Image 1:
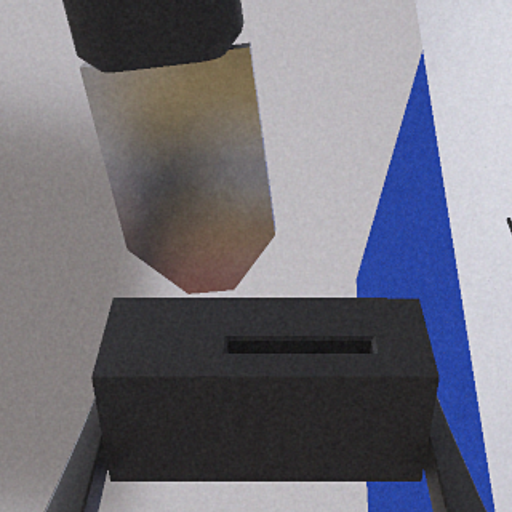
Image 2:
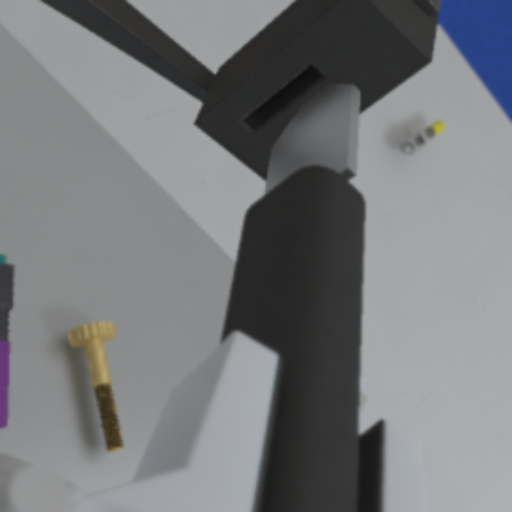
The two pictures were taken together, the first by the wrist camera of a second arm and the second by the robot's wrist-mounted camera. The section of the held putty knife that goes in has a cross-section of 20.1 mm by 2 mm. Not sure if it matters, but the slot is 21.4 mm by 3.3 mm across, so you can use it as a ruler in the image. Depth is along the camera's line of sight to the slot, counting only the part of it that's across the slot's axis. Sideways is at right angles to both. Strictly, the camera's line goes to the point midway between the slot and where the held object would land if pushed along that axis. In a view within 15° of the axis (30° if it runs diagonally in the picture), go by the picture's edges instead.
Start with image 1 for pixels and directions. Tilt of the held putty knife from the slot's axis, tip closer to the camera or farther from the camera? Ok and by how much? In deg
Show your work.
If it were straight, the held putty knife would be seen about 57° from end-on
It's seen about 60° from end-on
Its rear end leans 60 - 57 = 3° farther from the camera, so its tip points closer to the camera
Answer: closer, 3°

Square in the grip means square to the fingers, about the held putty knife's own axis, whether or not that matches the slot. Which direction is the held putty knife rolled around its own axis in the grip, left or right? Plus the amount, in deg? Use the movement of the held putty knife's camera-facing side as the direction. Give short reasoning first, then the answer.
Across its tip, its midline runs from (188, 292) to (234, 288)
Square in the fingers, that would run from (188, 293) to (234, 286)
So it's rolled about 7° left
Answer: left, 7°

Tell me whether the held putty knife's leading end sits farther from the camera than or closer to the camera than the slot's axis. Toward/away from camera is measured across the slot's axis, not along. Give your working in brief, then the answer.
Image 1: tip at (211, 290), slot at (300, 344)
Image 2: tip at (317, 95), slot at (281, 100)
Let g be the gap along the axis, d the offset away from image 1's camera, and s the offset to the right in image 1
s ≈ -12.6 mm
In image 1 it looks 7.2 mm out along the axis: 0.8 g + 0.6 d + 0.04 s = 7.2
In image 2 it looks 6.0 mm across the axis (right is positive): 0.91 d - 0.42 s = 6.0
Solving: g = 9.0 mm, d = 0.8 mm
Answer: farther

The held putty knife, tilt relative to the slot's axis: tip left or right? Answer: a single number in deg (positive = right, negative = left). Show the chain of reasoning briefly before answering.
Tip at (211, 290)
30 mm back along its center line: (168, 71)
If it were straight, that would be at (199, 72)
The difference has a component of 32.2 px left
At about 8.55 px/mm, that's 32.2 / 8.55 = 3.8 mm
Its rear end leans asin(3.8 / 30) = 7° that way, so its tip points right
Answer: +7

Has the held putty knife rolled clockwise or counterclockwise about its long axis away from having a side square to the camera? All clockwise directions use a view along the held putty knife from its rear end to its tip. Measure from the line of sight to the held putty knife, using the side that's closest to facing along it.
clockwise
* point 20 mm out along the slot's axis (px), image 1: (303, 222)
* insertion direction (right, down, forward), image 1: [0.00, 0.77, 0.64]
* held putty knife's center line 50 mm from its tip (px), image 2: (296, 286)
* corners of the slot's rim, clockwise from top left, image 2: (241, 122), (310, 65), (323, 77), (253, 132)
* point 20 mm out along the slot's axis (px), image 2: (258, 164)
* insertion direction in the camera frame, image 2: [0.10, -0.72, 0.68]
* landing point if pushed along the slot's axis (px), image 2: (326, 68)
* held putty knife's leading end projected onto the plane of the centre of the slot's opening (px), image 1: (214, 342)
